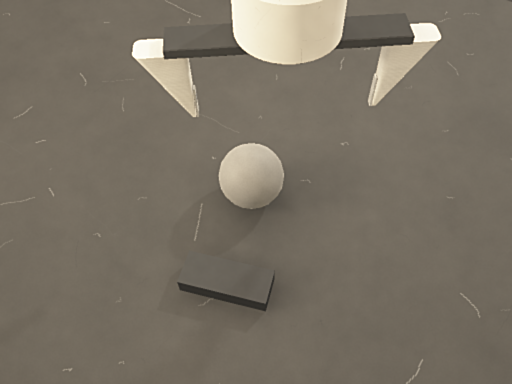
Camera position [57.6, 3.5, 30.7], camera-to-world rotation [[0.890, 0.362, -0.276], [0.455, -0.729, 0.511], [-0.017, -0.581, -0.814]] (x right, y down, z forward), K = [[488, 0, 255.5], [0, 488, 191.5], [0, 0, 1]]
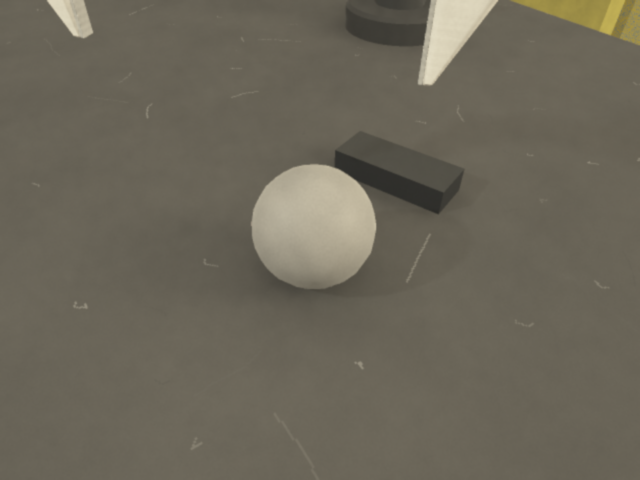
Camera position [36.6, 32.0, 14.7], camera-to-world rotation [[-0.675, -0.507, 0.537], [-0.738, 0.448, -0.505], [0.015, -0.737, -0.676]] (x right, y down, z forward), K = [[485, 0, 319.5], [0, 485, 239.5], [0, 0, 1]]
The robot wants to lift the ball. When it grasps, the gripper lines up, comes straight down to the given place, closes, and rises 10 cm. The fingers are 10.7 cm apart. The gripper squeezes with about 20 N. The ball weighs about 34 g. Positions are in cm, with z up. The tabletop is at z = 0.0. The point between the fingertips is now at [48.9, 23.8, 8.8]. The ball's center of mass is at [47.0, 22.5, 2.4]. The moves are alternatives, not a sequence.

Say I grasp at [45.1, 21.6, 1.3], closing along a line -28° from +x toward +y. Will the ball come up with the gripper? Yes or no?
No

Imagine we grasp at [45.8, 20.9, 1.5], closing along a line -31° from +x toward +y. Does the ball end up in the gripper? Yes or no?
No

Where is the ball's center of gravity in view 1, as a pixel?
[251, 176]
